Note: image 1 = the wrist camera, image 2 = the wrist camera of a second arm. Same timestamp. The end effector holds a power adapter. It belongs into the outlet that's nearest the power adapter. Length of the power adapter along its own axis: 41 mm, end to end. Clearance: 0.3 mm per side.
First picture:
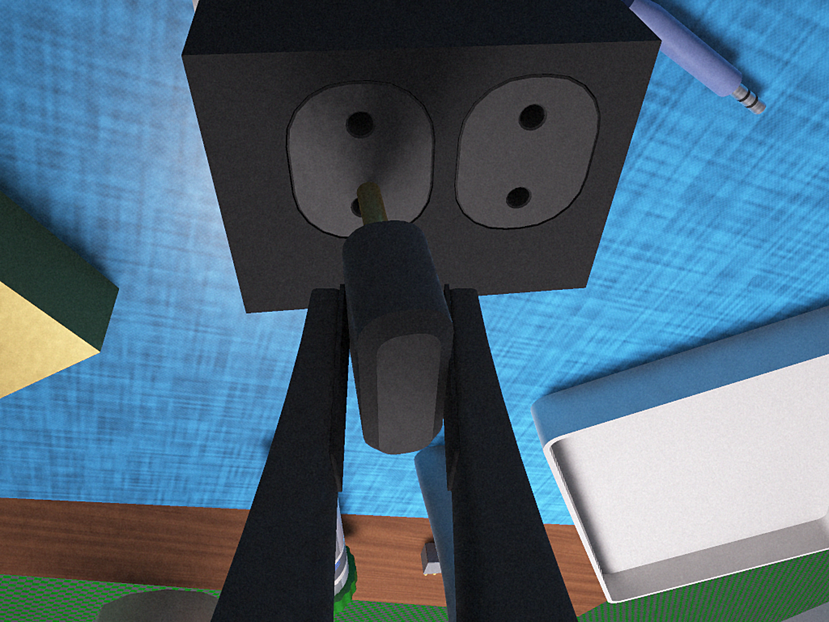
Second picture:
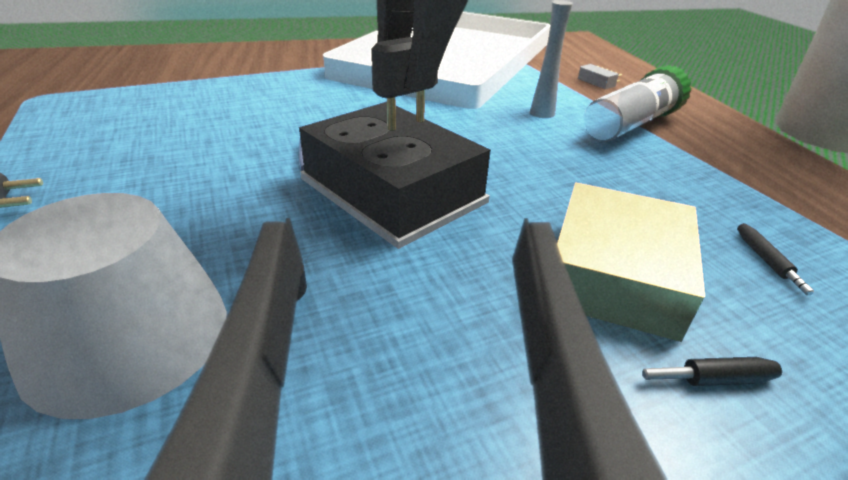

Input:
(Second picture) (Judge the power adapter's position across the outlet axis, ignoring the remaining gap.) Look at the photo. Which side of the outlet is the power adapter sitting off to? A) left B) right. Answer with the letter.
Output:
B
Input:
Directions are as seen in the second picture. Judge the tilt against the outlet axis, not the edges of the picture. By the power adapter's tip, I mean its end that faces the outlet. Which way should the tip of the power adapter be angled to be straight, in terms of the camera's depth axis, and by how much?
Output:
Away from the camera, 4.1°
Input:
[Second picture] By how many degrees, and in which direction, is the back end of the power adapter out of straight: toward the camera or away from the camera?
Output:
4.1°, away from the camera
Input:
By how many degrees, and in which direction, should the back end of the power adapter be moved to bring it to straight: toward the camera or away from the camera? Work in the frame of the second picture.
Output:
4.1°, toward the camera
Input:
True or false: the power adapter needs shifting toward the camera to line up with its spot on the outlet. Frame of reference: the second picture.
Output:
True
